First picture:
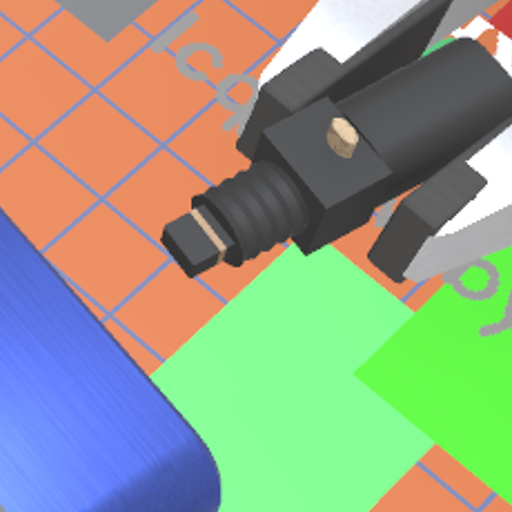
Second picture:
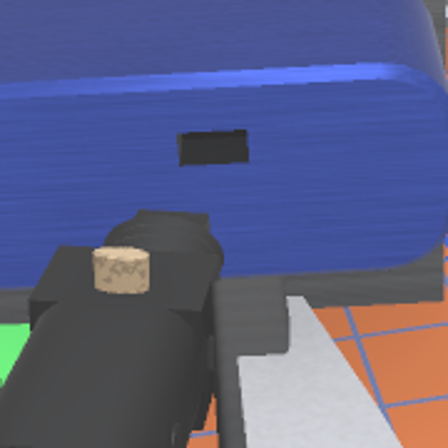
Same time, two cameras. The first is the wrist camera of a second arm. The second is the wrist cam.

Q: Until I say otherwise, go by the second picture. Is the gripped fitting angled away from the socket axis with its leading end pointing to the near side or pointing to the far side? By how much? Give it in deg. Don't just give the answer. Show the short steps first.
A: Leading end at (174, 226)
30 mm back along its center line: (112, 377)
If it were straight, that would be at (156, 408)
The difference has a component of 25.2 px to the near side
At about 9.08 px/mm, that's 25.2 / 9.08 = 2.8 mm
Its back end leans asin(2.8 / 30) = 5° that way, so its leading end points to the far side
Answer: 5° to the far side
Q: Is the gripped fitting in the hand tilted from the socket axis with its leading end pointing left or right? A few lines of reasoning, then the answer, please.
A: Leading end at (174, 226)
30 mm back along its center line: (112, 377)
If it were straight, that would be at (156, 408)
The difference has a component of 45.7 px left
At about 11.66 px/mm, that's 45.7 / 11.66 = 3.9 mm
Its back end leans asin(3.9 / 30) = 7° that way, so its leading end points right
Answer: Right
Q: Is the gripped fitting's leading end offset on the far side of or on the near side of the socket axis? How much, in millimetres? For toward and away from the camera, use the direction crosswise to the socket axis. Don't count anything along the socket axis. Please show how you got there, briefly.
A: The second picture: leading end at (174, 226), socket at (213, 147)
The first picture: leading end at (176, 252), socket at (52, 308)
Let g be the gap along the axis, d the offset away from the second picture's camera, and s the offset to the right in the second picture
s ≈ -3.5 mm
In the second picture it looks 8.5 mm out along the axis: 0.48 g + 0.88 d + 0.02 s = 8.5
In the first picture it looks 18.3 mm out along the axis: 0.89 g - 0.4 d - 0.21 s = 18.3
Solving: g = 19.4 mm, d = -0.8 mm
Answer: 0.8 mm to the near side
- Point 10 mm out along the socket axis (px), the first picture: (107, 273)
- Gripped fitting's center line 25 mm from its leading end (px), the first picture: (328, 170)
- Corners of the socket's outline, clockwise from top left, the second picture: (176, 133), (246, 129), (249, 162), (179, 166)
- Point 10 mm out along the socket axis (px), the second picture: (210, 191)
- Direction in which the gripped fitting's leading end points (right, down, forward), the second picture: [0.09, -0.44, 0.89]
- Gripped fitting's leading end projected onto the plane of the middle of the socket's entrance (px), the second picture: (183, 139)
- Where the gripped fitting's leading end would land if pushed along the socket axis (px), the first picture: (69, 321)
